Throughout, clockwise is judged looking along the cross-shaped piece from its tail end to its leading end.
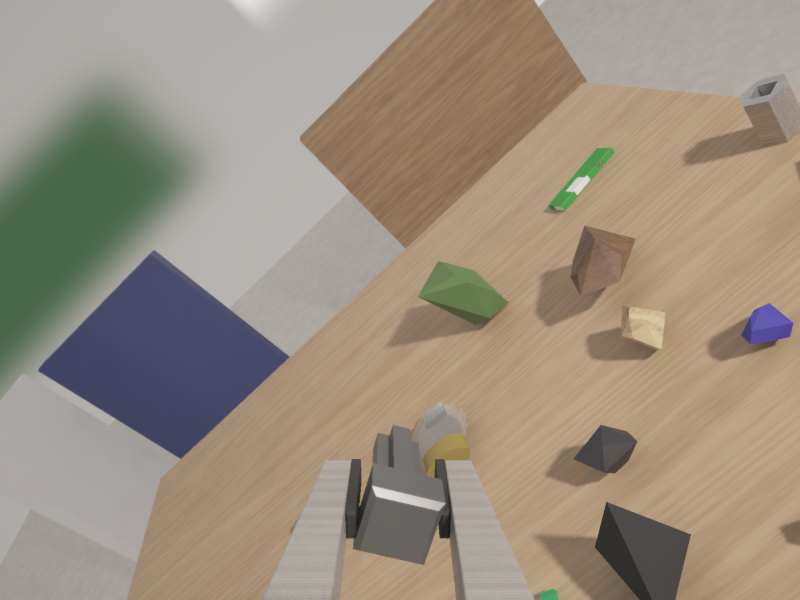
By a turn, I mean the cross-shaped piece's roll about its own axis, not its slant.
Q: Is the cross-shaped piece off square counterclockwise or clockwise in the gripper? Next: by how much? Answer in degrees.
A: 16° clockwise
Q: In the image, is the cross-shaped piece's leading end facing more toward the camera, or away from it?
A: away
